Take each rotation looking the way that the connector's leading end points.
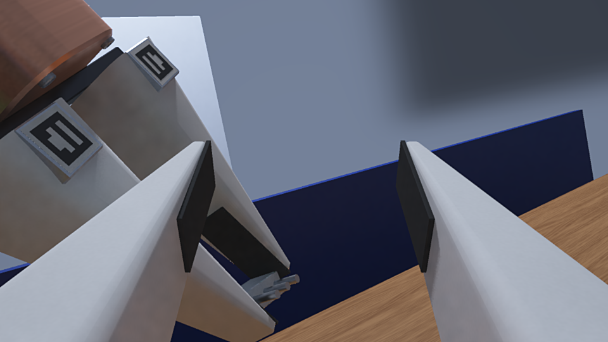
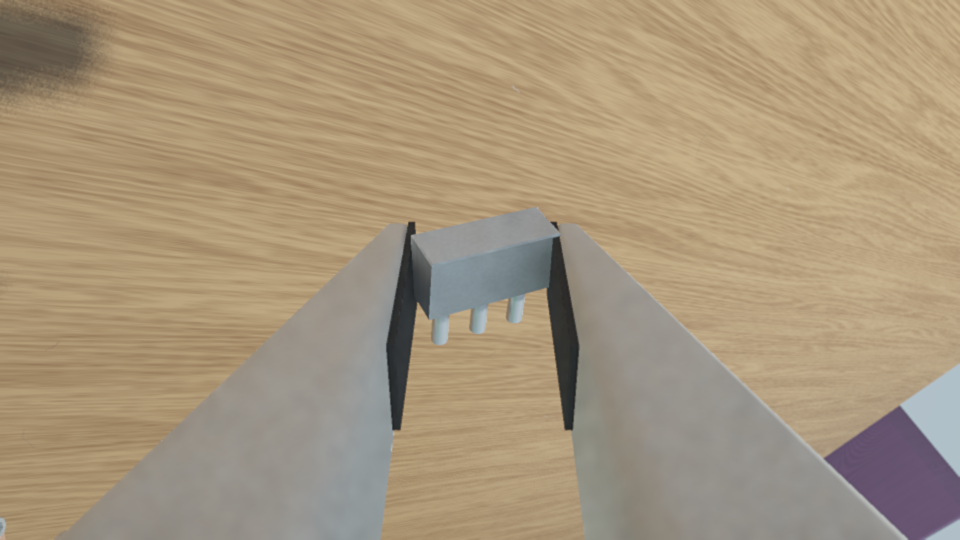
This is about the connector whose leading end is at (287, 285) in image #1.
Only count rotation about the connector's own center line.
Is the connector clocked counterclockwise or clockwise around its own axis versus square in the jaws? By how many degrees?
26.3° counterclockwise
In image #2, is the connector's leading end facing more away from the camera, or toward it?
away
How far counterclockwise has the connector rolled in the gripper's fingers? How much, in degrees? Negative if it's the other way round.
26.3
